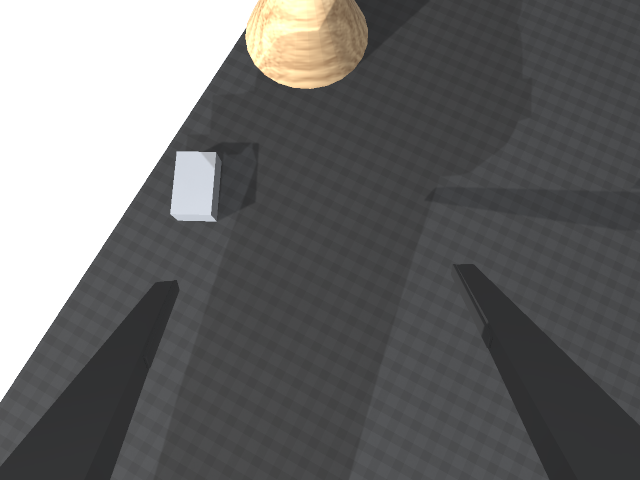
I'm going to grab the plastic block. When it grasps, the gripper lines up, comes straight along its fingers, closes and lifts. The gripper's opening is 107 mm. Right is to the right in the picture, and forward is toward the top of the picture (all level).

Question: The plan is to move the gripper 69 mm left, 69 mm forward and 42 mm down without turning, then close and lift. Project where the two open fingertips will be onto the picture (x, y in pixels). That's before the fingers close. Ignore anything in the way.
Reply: (81, 163) and (286, 152)

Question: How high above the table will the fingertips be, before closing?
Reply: 30 mm

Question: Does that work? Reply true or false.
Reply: false

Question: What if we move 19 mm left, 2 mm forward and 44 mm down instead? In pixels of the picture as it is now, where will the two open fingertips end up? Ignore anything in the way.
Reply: (169, 290) and (386, 278)

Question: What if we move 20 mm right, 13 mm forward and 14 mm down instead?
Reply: (237, 258) and (486, 244)
